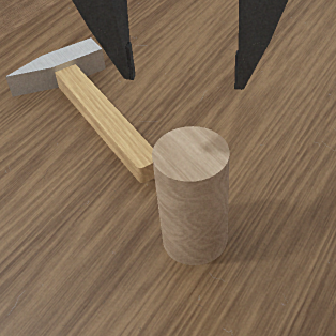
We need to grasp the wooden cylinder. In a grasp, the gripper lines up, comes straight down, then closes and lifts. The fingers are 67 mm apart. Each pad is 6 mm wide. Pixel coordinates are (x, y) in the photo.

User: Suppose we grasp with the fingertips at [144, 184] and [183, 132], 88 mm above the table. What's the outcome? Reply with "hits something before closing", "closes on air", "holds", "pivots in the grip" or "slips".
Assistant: slips
